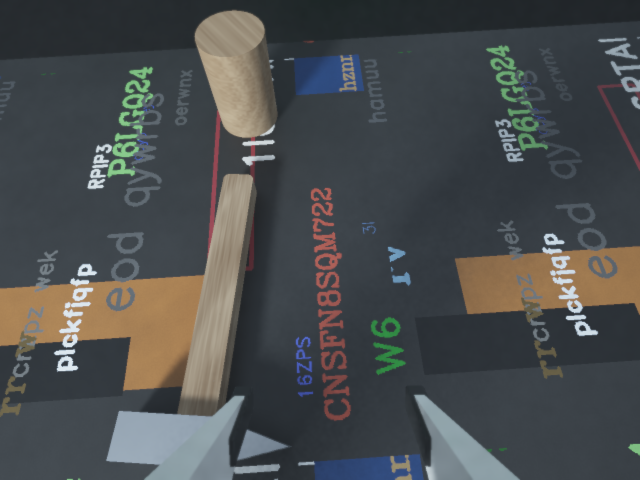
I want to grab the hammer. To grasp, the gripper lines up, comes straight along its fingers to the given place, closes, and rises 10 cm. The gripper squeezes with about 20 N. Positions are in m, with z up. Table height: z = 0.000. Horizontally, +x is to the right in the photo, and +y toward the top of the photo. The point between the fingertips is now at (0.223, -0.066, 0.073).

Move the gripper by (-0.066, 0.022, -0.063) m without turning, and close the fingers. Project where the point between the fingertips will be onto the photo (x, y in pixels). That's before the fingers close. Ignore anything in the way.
(210, 367)

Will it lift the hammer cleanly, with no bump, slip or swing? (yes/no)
yes

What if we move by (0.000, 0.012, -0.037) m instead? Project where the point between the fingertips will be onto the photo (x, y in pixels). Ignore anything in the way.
(329, 379)

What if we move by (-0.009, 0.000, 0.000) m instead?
(306, 397)

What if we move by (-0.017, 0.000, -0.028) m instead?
(291, 404)

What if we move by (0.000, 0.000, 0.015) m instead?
(329, 393)
